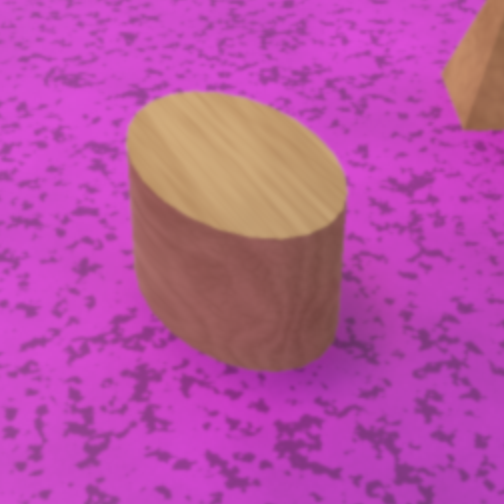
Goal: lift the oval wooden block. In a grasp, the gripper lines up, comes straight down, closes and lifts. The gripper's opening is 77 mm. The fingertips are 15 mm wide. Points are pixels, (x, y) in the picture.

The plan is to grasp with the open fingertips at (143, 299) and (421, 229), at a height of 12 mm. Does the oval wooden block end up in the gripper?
Yes
